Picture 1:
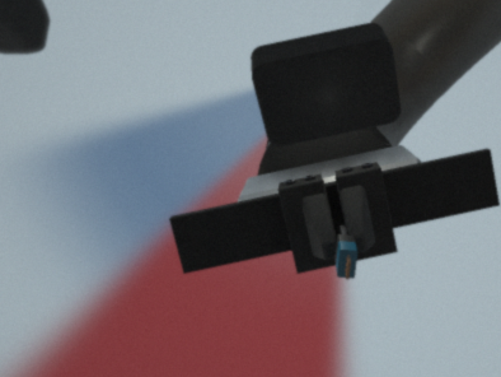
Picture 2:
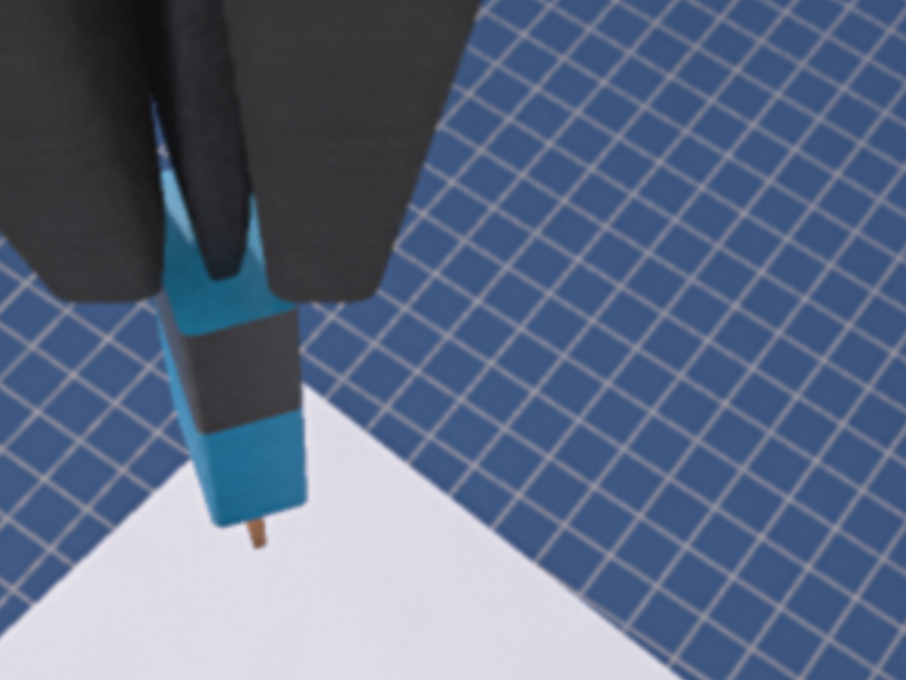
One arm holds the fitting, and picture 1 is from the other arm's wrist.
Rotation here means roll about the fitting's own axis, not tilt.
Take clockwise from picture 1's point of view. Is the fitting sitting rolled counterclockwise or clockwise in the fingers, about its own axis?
Clockwise
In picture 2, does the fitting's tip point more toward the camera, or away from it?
Away
